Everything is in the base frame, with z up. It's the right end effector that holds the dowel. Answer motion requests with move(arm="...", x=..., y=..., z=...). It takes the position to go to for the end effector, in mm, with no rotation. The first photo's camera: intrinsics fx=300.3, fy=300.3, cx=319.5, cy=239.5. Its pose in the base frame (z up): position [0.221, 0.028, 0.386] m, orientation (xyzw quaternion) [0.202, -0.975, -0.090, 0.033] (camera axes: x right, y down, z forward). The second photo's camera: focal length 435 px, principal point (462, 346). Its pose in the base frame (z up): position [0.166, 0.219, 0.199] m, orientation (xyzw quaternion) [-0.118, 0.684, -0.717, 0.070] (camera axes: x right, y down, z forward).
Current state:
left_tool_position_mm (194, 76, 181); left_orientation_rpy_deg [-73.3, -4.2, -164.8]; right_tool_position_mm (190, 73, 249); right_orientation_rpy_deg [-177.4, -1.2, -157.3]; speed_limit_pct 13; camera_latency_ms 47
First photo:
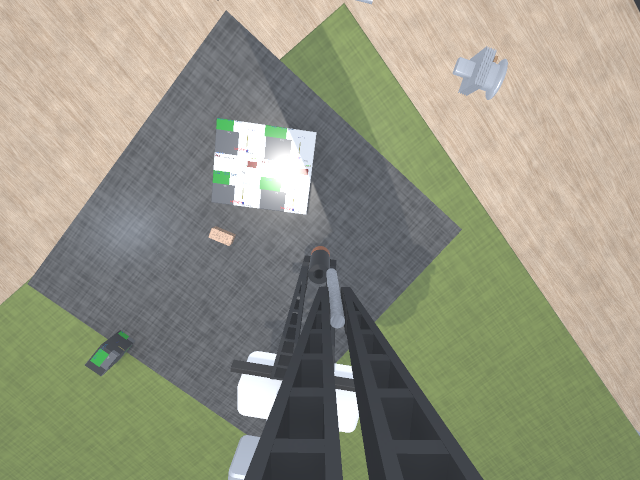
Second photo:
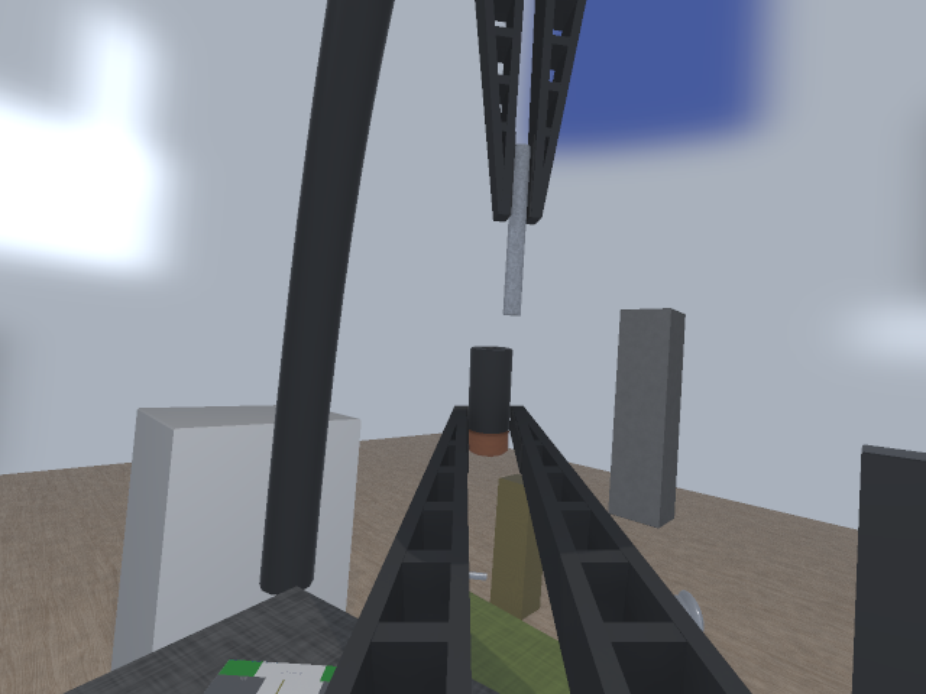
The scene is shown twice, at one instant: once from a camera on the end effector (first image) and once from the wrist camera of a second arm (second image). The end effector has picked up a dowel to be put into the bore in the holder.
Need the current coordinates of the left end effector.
(194, 76, 181)
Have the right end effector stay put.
move(arm="right", x=190, y=73, z=249)
